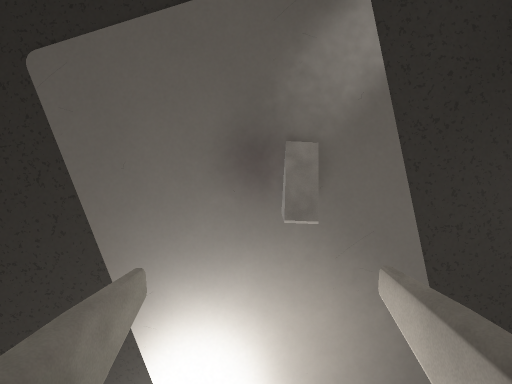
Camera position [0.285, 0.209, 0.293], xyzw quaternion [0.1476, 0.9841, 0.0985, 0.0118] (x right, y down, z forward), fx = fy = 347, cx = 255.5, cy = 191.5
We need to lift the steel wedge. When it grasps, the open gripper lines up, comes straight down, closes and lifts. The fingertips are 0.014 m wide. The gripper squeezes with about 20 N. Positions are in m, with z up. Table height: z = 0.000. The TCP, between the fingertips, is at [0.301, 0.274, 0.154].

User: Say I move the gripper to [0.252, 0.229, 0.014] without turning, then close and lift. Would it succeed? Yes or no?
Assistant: No

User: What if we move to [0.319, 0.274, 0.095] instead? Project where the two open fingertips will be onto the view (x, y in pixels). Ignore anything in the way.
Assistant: [148, 245] and [315, 243]

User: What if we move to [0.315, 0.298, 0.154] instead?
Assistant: [136, 338] and [360, 336]
